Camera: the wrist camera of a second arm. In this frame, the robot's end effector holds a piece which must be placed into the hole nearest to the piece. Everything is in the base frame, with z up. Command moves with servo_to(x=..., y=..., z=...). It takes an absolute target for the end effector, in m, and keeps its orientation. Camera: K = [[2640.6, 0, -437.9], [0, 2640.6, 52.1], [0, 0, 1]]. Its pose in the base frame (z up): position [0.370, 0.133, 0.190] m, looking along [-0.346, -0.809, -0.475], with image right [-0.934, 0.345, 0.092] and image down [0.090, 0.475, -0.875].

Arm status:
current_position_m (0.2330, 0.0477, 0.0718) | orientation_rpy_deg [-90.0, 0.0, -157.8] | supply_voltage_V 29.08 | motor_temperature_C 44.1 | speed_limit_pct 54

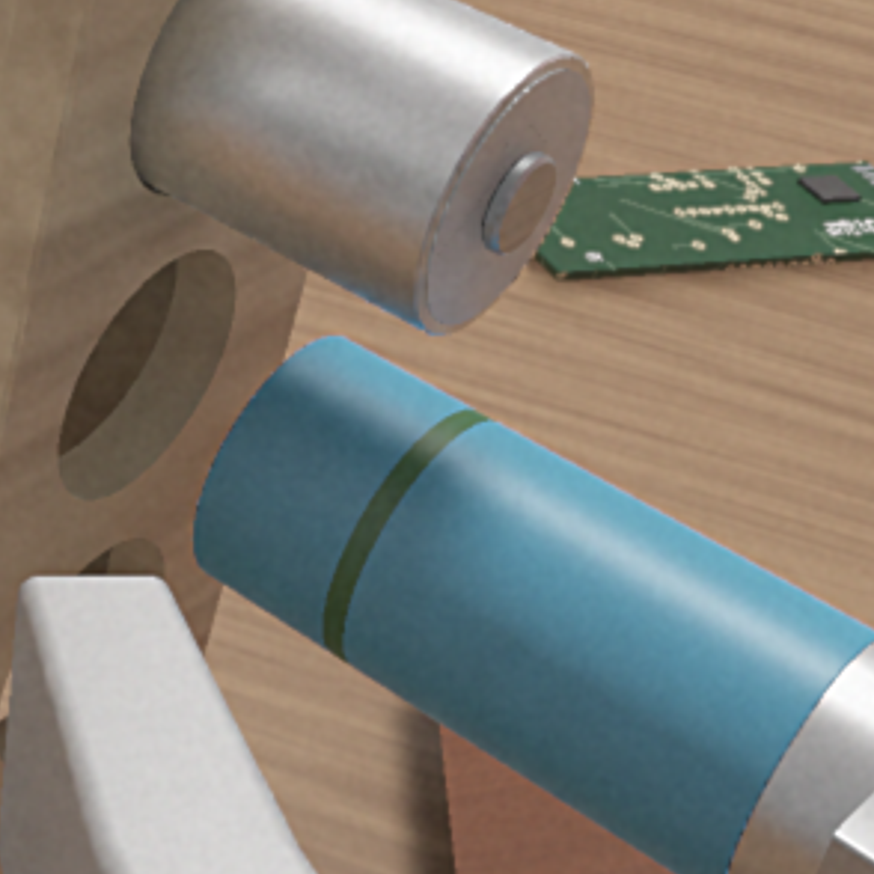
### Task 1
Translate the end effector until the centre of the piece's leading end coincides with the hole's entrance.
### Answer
servo_to(x=0.2411, y=0.0413, z=0.0759)
